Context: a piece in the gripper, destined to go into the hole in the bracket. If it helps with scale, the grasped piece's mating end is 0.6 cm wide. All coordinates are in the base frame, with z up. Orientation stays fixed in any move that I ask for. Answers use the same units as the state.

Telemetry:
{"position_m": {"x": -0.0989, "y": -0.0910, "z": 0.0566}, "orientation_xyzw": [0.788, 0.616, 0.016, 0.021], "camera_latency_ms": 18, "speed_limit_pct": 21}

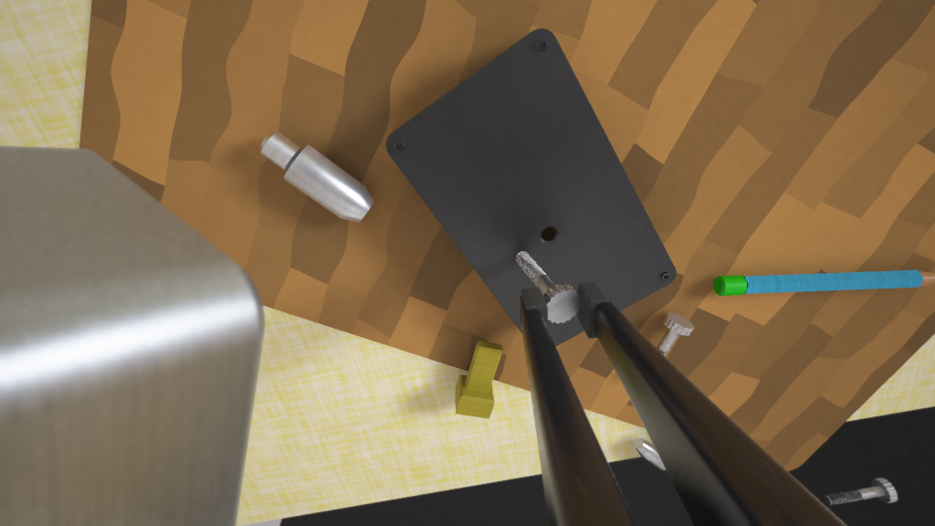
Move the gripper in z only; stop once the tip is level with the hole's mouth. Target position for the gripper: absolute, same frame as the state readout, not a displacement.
{"x": -0.0989, "y": -0.0910, "z": 0.0558}
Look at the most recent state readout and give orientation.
[0.788, 0.616, 0.016, 0.021]
